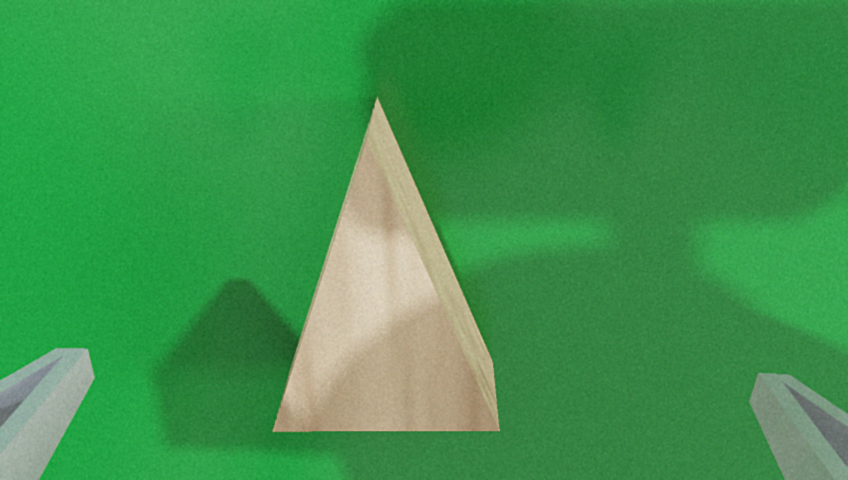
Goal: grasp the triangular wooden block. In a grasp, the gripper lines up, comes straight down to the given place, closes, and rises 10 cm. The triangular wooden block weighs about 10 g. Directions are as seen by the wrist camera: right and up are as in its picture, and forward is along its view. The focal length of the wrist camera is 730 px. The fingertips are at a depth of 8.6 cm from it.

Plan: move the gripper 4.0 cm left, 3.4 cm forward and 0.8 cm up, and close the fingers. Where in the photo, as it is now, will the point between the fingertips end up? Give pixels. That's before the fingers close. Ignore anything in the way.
[181, 285]

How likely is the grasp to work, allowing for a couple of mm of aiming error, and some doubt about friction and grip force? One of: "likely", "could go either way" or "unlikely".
unlikely
